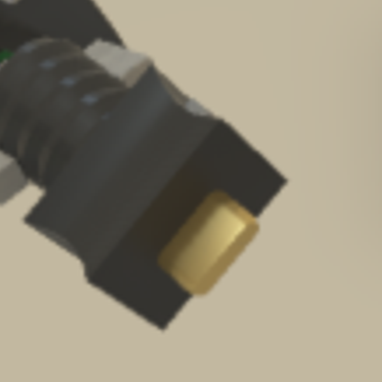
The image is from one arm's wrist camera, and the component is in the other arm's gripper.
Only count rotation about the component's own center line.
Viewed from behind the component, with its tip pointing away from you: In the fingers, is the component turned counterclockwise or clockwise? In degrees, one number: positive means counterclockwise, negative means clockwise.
-19
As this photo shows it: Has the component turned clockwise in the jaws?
No
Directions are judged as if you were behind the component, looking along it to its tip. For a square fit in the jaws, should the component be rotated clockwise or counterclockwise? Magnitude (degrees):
Counterclockwise, 19°
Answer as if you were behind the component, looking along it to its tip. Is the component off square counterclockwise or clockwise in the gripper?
Clockwise
